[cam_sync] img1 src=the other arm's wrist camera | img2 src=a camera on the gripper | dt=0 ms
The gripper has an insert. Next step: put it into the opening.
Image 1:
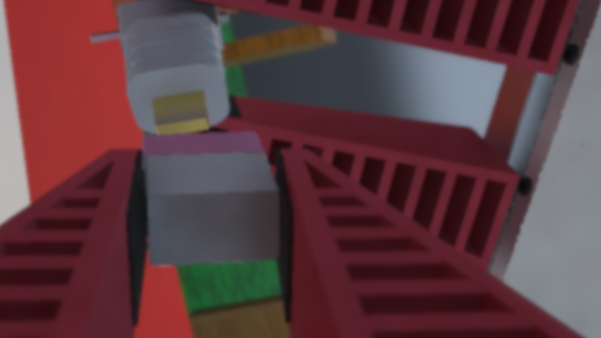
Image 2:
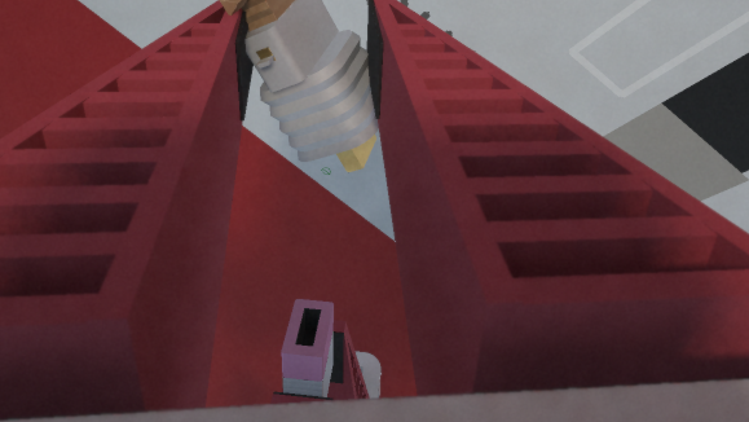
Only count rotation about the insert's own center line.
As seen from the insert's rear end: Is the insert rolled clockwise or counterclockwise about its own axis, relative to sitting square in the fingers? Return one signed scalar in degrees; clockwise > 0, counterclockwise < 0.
23
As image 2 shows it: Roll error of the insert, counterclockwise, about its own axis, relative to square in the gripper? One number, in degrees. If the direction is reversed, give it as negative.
-23
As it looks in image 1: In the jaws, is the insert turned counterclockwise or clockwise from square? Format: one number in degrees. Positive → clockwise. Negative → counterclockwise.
-23
